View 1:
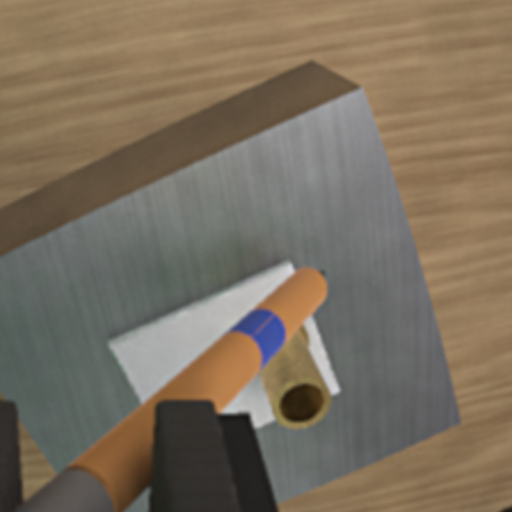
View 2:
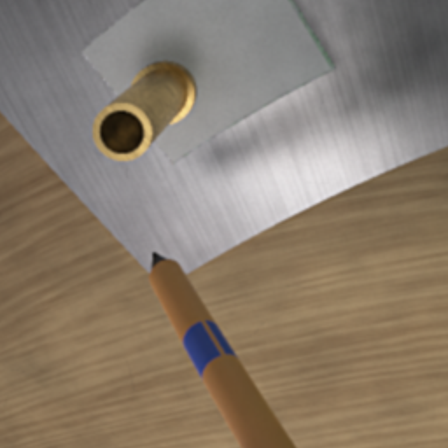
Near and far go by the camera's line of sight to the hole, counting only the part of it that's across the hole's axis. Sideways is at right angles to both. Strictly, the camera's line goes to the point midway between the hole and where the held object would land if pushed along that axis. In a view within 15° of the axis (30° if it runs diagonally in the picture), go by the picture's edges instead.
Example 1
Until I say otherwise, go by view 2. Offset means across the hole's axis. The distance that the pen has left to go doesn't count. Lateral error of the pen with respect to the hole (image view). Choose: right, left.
Right
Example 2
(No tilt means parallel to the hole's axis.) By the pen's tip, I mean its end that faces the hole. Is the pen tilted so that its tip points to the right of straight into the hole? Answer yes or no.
no
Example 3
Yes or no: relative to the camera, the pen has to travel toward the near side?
Yes
